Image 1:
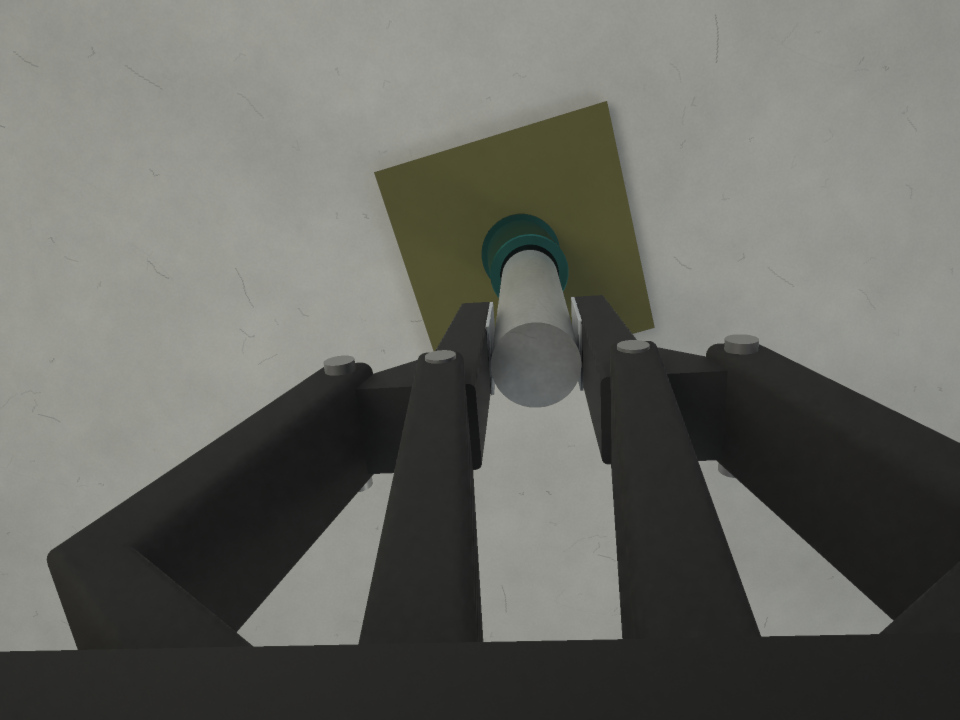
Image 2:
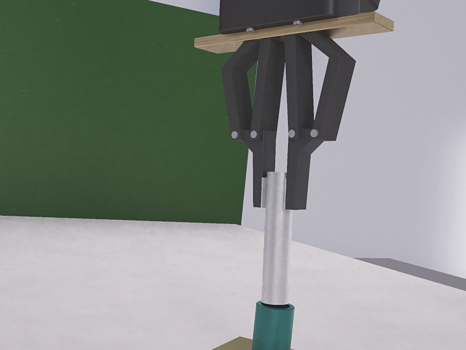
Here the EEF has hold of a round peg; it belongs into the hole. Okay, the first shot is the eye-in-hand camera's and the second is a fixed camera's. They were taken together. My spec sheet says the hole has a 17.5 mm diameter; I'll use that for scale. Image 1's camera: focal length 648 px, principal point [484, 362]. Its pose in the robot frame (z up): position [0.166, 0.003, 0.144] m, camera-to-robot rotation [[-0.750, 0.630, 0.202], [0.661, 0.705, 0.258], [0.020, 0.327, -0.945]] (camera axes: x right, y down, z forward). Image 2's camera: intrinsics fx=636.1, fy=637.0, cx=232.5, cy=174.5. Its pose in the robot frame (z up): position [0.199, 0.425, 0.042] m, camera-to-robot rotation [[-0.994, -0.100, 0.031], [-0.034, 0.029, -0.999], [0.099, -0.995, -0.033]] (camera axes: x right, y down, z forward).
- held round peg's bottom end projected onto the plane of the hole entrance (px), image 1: [529, 276]
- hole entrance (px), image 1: [529, 274]
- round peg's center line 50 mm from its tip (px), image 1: [532, 323]
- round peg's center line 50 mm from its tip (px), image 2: [278, 219]
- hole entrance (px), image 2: [275, 304]
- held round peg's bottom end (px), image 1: [529, 277]
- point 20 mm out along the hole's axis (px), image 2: [278, 271]
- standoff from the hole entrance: 1.6 mm

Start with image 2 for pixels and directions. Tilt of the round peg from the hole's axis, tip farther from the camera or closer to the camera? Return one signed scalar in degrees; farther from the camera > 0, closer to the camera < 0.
-2

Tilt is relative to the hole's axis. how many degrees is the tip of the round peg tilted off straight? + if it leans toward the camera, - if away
+2°
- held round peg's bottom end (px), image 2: [274, 302]
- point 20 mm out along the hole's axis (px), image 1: [536, 288]
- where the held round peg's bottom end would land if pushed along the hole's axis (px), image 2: [274, 304]

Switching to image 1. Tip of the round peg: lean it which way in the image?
Left

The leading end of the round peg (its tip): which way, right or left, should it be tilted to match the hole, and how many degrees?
Left, 4°

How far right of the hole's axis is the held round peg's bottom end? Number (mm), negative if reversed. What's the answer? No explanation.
-0.1

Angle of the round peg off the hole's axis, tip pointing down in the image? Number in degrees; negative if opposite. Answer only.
0
